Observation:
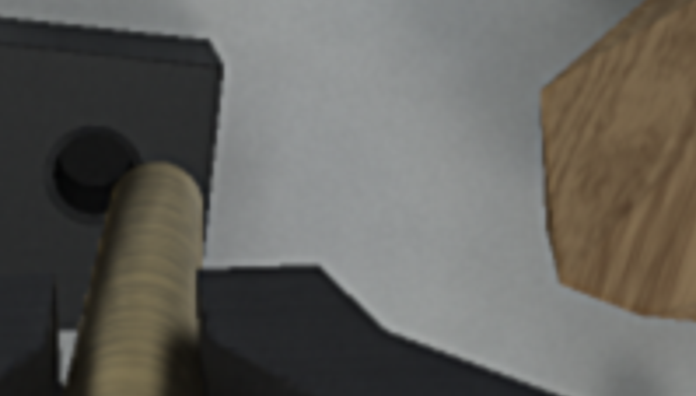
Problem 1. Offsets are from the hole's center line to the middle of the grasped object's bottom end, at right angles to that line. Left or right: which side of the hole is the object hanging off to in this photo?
right

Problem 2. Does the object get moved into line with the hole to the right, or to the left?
left

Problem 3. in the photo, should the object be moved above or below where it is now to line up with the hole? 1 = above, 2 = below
2

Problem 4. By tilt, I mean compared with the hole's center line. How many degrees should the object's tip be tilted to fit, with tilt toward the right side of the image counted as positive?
-2.8°

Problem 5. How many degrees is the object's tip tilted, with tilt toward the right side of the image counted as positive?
2.8°
